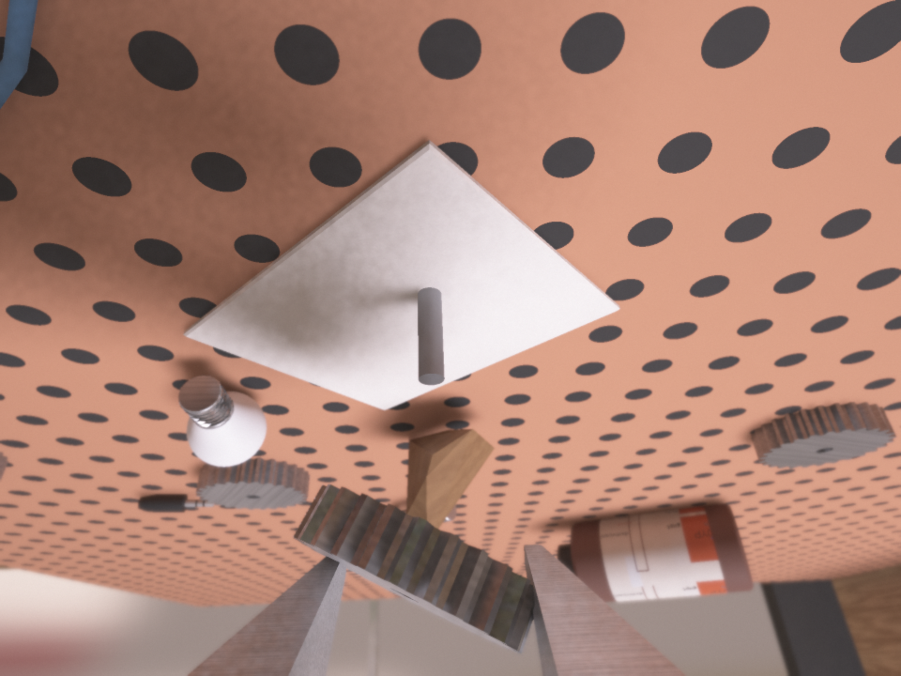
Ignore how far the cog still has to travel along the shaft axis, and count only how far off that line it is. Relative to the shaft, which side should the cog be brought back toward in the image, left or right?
Right
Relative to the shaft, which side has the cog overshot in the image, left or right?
Left
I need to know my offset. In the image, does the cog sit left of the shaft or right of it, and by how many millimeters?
Left of it, 1.5 mm
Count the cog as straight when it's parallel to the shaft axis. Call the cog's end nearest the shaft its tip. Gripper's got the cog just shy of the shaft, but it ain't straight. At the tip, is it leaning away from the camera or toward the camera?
Toward
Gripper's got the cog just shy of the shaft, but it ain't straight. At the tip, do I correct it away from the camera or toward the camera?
Away
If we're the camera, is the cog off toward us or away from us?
away from us
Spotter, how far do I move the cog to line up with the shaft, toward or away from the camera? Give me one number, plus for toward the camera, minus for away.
+8.2 mm
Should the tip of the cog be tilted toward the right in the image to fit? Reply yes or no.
no
